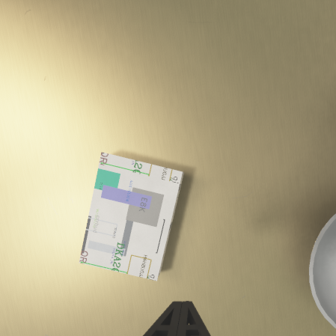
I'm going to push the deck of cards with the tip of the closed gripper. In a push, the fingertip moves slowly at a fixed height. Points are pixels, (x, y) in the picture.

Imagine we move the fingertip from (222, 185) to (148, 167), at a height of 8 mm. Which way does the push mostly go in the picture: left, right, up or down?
left

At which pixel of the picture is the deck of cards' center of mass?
(133, 216)

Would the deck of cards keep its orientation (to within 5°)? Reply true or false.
false
